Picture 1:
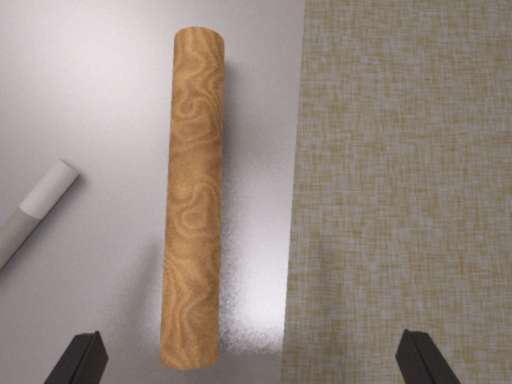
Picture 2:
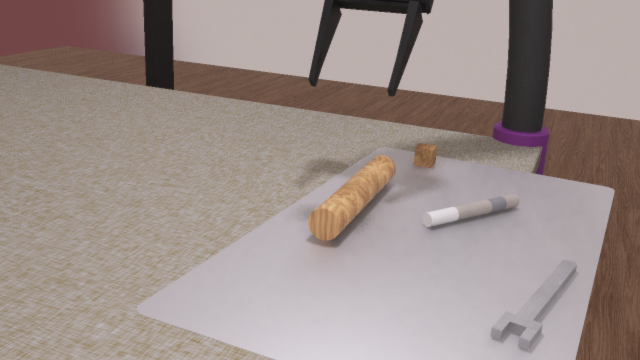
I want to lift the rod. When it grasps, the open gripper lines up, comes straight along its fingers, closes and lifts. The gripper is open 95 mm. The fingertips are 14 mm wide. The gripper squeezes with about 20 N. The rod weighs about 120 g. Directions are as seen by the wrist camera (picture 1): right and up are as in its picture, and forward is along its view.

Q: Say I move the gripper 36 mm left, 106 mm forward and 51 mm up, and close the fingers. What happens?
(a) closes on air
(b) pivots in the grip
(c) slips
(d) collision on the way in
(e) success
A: e

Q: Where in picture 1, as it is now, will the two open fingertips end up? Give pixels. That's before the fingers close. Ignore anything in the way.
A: (122, 188) and (272, 188)

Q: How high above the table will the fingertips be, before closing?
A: 27 mm
